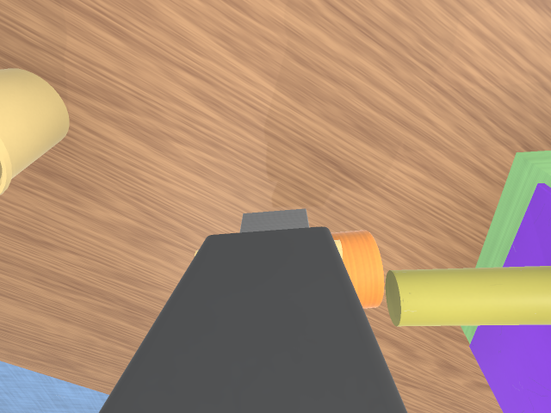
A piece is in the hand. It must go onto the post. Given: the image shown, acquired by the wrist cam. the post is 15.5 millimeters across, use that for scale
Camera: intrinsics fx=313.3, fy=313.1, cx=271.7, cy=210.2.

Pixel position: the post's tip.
(392, 297)
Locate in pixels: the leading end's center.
(369, 267)
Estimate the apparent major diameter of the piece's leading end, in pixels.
78 px
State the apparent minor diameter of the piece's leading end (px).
24 px
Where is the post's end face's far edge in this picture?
(385, 296)
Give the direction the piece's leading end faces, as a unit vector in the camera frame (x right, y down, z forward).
[1.00, -0.09, 0.02]
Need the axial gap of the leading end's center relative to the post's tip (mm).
4.0 mm
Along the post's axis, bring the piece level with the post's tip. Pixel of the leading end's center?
(382, 267)
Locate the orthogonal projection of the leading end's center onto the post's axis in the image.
(378, 297)
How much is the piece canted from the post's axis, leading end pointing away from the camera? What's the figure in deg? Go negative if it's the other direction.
6.3
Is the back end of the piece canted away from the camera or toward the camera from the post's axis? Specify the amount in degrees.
Toward, 6.3°
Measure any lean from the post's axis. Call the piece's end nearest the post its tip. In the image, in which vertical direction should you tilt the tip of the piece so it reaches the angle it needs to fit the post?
Down
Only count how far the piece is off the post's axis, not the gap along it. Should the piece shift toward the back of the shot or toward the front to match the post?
Toward the front
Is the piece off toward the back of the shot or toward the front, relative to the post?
Toward the back
